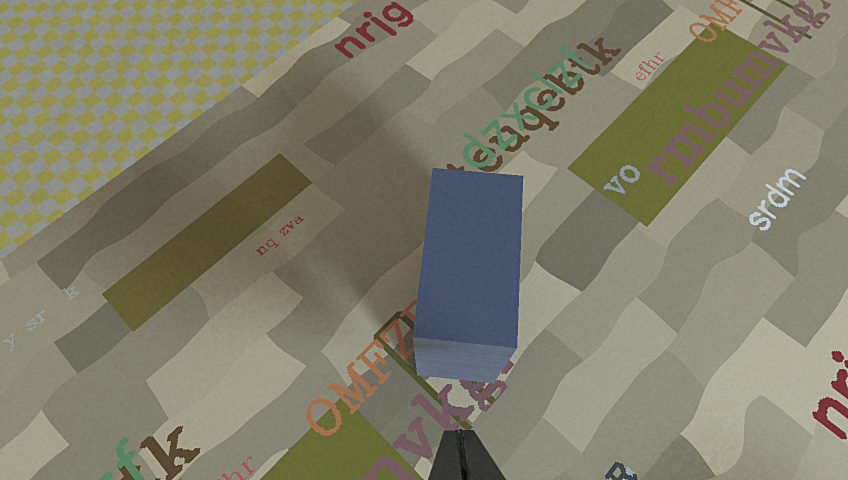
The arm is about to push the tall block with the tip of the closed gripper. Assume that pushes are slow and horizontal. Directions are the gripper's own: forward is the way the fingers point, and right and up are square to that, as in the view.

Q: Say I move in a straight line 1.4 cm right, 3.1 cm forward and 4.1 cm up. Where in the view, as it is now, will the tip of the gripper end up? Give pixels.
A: [490, 303]

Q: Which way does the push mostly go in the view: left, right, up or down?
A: up

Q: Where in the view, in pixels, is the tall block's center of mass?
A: [465, 284]

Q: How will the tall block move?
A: It slides, and turns counterclockwise by about 15° (seen from above).
